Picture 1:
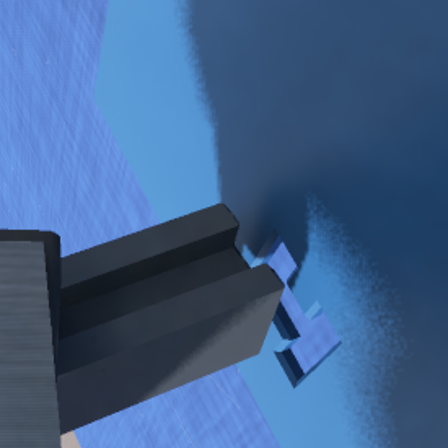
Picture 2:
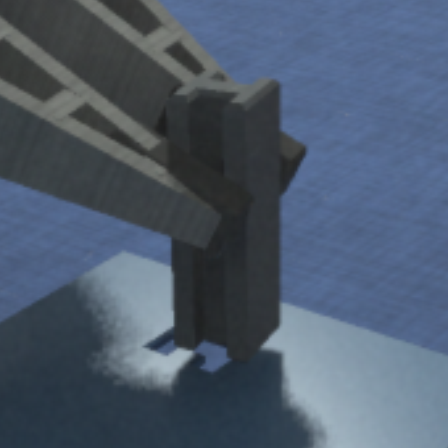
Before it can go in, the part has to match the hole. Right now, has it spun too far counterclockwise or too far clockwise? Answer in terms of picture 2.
counterclockwise
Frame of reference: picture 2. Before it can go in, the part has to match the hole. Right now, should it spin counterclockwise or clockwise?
clockwise
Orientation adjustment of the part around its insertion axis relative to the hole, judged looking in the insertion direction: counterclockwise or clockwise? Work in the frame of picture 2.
clockwise
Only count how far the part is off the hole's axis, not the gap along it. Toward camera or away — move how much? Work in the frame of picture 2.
3.1 mm away from the camera.
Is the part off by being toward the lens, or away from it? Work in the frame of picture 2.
Toward the lens, 3.1 mm.
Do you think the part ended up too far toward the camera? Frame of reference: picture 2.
Yes
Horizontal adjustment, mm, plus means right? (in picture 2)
-3.6 mm
